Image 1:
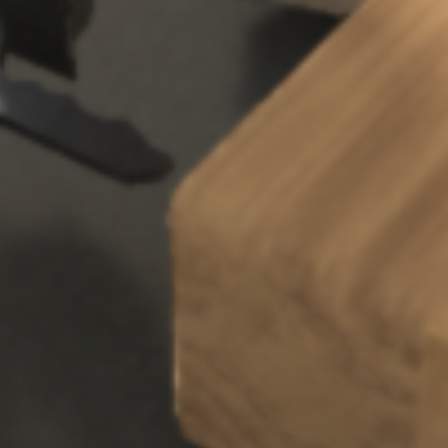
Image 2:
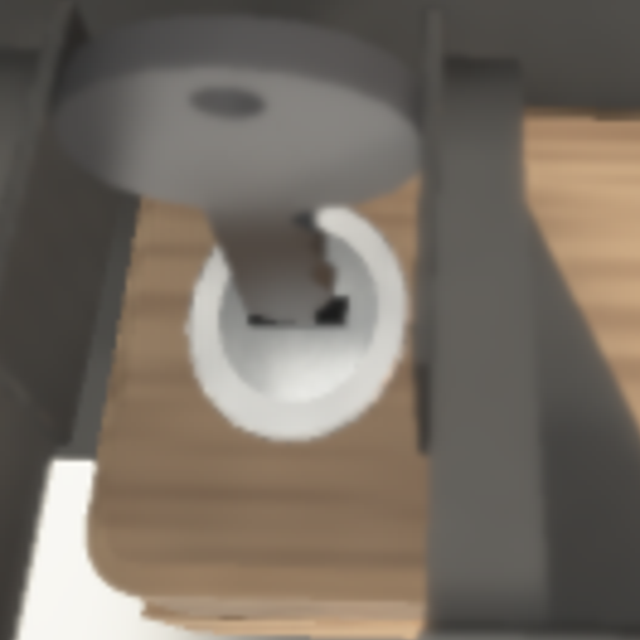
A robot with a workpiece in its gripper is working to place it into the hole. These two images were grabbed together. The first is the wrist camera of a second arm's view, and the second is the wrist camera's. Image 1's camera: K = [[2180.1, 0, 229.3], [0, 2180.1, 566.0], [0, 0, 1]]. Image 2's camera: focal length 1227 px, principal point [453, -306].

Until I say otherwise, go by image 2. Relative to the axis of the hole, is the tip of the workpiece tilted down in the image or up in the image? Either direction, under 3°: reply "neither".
neither

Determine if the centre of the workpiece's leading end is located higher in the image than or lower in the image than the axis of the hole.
lower

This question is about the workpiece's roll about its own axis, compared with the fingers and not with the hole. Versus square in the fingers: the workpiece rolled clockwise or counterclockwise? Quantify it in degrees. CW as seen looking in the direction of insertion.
0°
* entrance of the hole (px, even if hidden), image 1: [240, 233]
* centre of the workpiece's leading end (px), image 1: [167, 169]
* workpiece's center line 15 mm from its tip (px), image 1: [61, 119]
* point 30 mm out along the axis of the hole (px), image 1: [26, 124]
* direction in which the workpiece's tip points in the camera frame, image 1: [0.81, 0.45, -0.38]
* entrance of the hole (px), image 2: [298, 310]
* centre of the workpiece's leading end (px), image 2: [300, 311]
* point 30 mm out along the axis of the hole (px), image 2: [257, 202]
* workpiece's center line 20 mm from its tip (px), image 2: [275, 224]
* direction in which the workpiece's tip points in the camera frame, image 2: [-0.01, 0.67, 0.75]
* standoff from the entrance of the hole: 11 mm
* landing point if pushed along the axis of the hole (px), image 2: [312, 342]
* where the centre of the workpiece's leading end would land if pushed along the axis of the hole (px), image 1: [247, 210]

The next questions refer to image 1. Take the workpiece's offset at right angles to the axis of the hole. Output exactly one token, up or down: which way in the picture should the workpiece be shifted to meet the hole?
down

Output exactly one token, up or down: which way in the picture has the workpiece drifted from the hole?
up
